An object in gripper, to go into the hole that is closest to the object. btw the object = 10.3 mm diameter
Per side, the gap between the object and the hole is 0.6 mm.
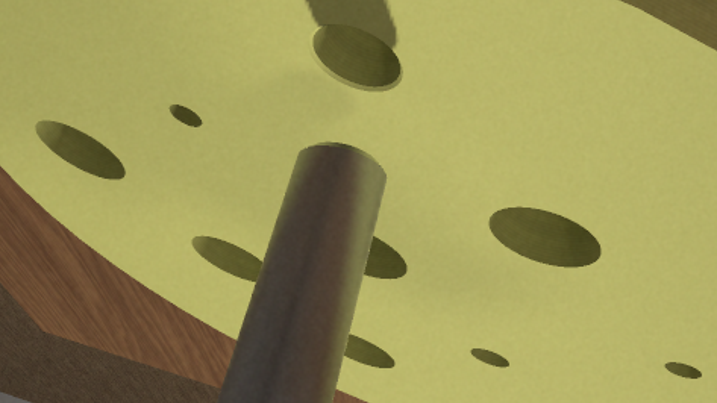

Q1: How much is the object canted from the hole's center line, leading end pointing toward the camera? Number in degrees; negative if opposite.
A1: +1
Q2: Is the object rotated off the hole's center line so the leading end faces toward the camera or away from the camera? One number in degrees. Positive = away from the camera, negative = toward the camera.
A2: -1
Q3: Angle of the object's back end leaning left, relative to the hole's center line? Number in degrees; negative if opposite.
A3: -8
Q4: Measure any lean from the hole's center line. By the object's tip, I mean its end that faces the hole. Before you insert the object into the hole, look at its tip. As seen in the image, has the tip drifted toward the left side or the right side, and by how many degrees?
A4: The left side, 8 degrees
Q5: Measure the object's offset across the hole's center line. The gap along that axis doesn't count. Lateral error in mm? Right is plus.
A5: 3.9 mm
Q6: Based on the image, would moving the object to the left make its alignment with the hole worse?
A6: No
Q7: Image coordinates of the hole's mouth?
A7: (354, 59)
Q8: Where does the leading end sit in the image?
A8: (344, 160)
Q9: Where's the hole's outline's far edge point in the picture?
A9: (344, 82)
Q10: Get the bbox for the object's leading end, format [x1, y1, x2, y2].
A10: [309, 142, 379, 178]
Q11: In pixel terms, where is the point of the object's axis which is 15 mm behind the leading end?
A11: (306, 293)
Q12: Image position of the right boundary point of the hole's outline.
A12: (397, 79)
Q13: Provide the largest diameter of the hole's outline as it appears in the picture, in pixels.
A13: 94
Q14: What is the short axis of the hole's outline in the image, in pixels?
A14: 52
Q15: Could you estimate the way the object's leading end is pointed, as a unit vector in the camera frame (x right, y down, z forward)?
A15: [0.22, -0.77, 0.59]
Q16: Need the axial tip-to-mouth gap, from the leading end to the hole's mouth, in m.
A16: 0.0128
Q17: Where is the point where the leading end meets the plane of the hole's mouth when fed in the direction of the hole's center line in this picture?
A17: (383, 73)
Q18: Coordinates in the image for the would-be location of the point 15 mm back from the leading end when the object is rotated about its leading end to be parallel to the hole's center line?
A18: (288, 285)
